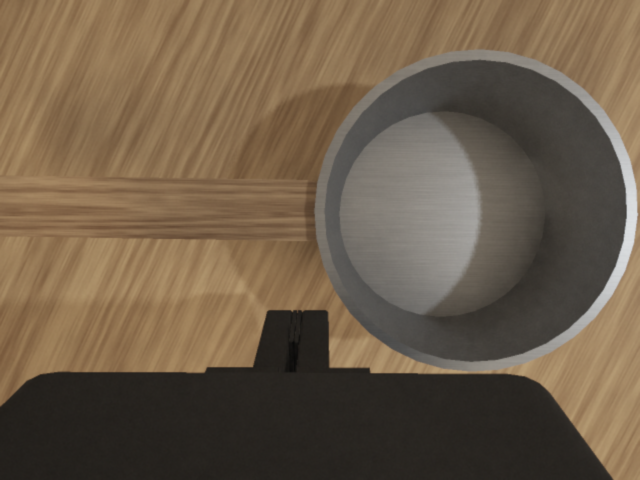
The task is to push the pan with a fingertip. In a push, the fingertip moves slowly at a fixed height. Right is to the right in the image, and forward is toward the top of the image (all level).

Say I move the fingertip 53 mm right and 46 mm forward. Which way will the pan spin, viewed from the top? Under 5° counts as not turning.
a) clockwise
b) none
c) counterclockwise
b

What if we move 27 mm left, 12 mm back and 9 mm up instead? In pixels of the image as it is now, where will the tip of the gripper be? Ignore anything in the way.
(222, 370)

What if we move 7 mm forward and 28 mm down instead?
(301, 301)
